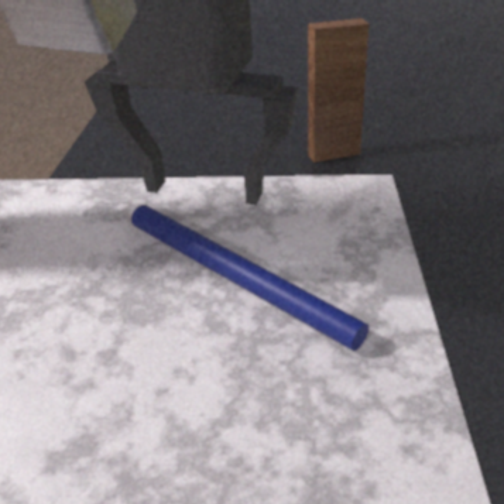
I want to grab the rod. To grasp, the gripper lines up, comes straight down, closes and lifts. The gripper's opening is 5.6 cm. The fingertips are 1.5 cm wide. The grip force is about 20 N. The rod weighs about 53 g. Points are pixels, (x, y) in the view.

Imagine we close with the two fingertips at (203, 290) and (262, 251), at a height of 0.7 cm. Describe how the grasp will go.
It's held firmly, and lifts cleanly.
